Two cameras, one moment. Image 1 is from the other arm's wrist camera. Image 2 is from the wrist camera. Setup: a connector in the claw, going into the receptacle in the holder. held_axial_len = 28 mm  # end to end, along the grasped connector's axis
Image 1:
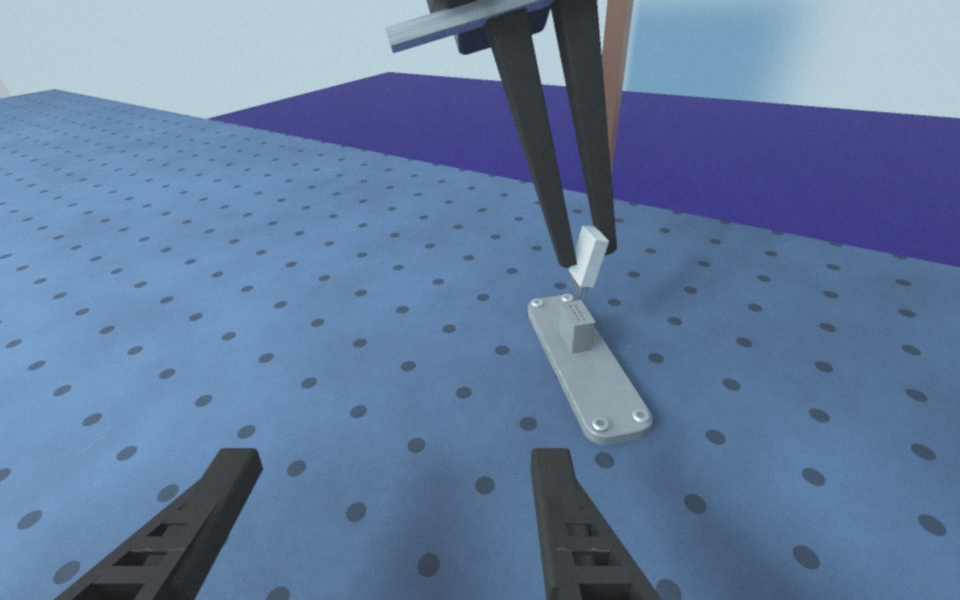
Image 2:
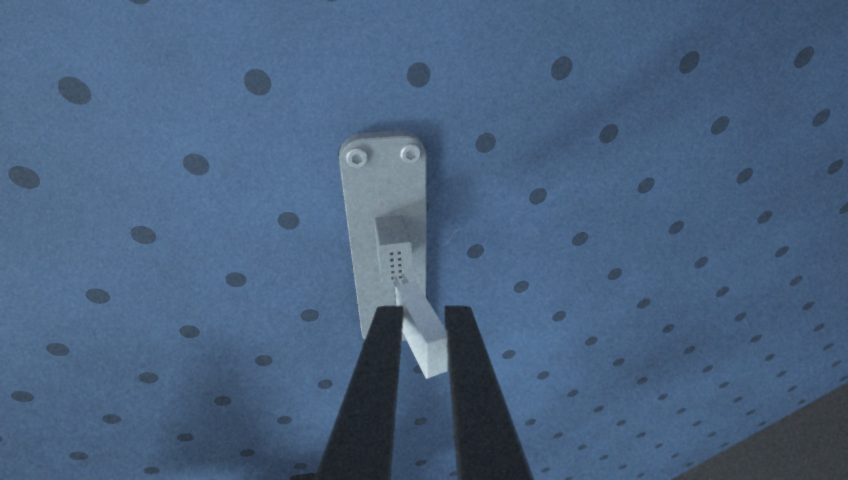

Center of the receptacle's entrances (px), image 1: (577, 312)
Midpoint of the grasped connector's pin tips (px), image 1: (577, 290)
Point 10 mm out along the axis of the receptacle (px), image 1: (579, 294)
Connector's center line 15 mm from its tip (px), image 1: (586, 261)
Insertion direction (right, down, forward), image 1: [0.04, 0.81, 0.58]
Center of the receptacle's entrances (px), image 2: (396, 265)
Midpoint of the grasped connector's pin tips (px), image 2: (398, 288)
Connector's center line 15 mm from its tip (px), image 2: (417, 321)
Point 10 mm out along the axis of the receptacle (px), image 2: (400, 285)
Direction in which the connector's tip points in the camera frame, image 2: [-0.39, -0.52, 0.76]
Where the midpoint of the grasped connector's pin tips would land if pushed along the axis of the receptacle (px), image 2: (393, 264)
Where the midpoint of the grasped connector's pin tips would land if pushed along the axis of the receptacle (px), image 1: (575, 311)
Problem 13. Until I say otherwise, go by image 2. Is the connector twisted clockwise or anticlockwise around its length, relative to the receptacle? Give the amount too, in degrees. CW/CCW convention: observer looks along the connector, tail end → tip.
0°
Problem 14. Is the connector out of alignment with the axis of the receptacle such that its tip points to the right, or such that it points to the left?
Left
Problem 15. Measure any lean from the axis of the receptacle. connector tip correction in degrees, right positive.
12
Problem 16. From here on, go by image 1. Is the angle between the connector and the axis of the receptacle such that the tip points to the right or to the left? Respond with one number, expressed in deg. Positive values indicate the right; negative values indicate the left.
-10
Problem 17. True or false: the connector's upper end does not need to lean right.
true
